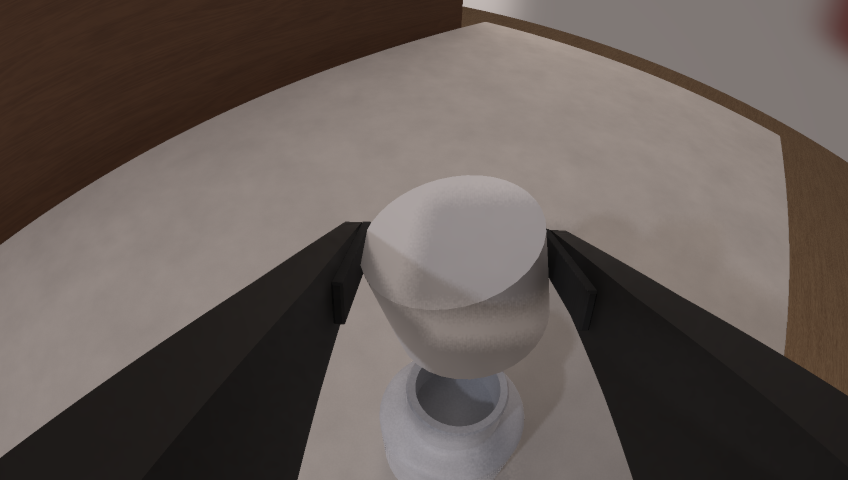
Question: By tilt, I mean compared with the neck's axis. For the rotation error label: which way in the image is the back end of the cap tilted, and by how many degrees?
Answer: Left, 15°
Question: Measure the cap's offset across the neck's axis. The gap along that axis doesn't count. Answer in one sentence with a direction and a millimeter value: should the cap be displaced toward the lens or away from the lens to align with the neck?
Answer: It should be displaced 1.6 mm toward the lens.
